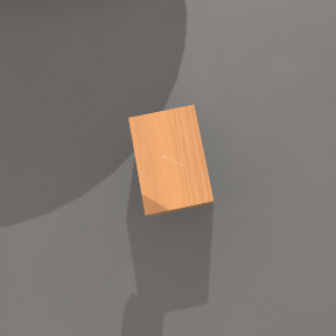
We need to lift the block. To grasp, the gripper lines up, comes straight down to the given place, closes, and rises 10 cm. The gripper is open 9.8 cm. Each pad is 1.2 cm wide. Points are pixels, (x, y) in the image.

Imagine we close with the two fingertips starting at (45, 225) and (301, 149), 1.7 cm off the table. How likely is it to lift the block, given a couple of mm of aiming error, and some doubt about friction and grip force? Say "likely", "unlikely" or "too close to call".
likely
